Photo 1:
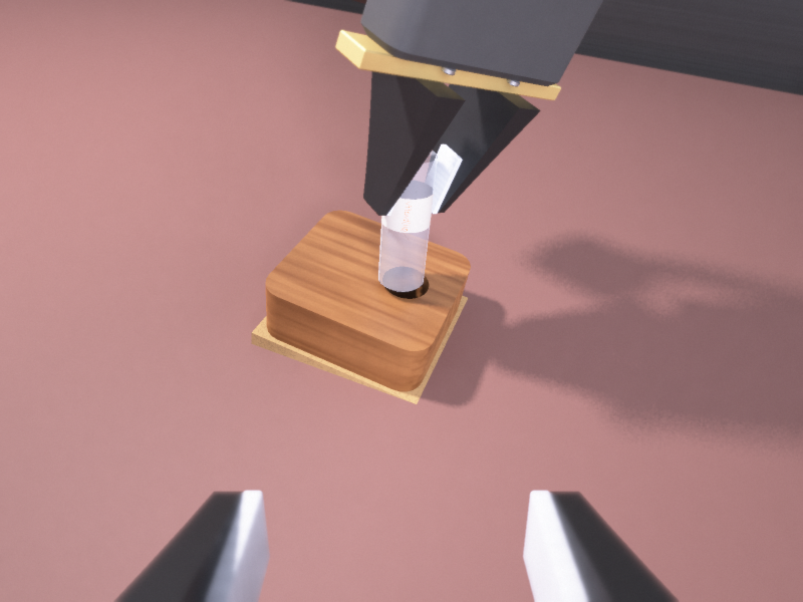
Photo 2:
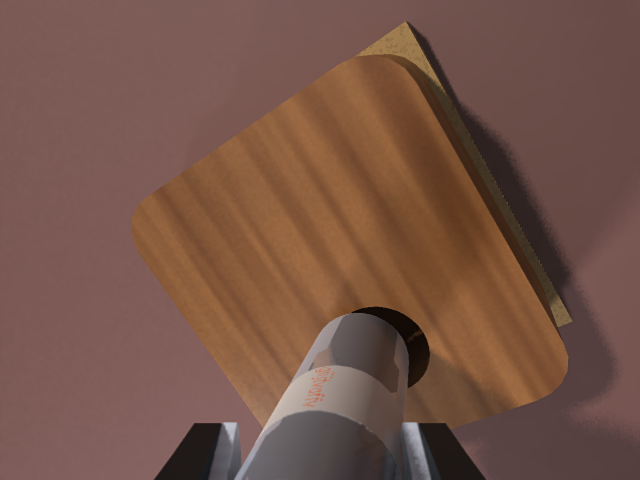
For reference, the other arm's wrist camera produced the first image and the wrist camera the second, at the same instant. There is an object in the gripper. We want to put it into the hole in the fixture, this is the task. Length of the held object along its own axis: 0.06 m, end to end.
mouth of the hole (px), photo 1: x=405, y=282
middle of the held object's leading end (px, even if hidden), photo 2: x=360, y=357
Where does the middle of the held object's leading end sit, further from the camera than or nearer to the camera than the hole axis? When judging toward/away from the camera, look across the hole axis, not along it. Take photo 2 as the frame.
further
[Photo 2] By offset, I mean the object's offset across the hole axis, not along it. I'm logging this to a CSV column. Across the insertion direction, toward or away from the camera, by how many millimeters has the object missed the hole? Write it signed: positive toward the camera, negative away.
-1.1
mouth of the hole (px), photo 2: x=379, y=351
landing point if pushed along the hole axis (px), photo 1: x=399, y=285
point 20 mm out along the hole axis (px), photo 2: x=365, y=407
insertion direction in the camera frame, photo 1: [-0.14, 0.71, 0.69]
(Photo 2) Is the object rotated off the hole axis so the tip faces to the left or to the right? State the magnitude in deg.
0°
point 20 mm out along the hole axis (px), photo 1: x=412, y=249
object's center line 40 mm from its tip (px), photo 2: x=328, y=461
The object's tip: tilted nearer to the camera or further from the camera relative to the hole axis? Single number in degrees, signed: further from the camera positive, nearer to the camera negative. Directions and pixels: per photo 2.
+11
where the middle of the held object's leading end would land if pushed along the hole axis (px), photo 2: x=362, y=350
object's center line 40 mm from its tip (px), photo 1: x=407, y=200
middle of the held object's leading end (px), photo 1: x=400, y=280
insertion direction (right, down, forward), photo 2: [0.24, -0.33, 0.91]
